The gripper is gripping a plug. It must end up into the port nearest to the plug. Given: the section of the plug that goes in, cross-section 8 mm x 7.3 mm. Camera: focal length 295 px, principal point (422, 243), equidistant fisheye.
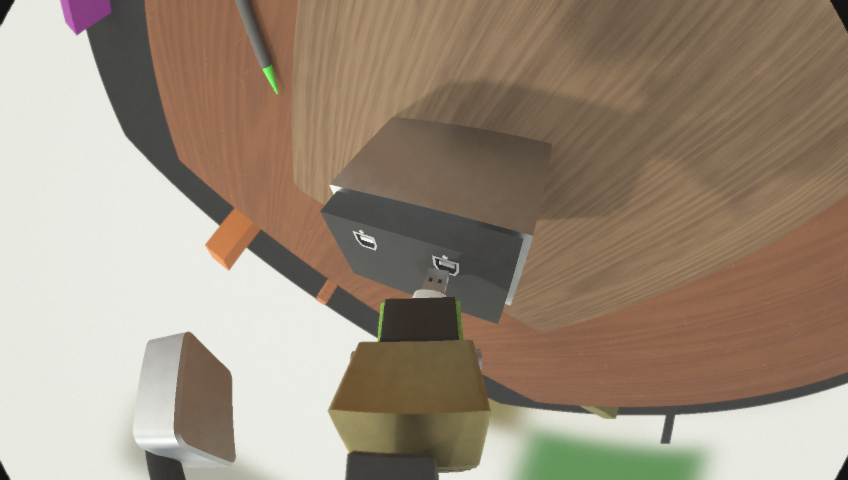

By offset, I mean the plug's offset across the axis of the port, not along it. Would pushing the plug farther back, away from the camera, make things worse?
Yes
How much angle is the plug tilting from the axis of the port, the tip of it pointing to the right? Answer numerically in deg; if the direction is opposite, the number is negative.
-8
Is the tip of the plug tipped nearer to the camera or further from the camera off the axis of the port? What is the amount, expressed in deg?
12° further
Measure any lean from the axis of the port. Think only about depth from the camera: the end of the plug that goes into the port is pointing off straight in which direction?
Away from the camera
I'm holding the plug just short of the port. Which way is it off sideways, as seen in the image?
Left.
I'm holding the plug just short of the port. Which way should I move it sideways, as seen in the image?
Right.
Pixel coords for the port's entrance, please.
(446, 266)
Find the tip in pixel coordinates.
(438, 275)
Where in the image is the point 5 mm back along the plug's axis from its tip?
(435, 285)
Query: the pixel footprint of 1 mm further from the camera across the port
1.3
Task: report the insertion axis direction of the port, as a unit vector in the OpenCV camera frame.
[0.41, -0.76, 0.51]
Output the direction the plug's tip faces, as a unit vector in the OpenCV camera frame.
[0.25, -0.68, 0.69]
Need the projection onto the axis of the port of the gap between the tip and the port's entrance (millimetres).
3
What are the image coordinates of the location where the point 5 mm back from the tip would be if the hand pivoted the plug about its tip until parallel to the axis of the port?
(433, 285)
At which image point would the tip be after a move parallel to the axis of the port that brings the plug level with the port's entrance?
(441, 268)
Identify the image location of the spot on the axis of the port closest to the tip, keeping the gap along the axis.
(442, 273)
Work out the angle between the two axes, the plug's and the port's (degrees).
14
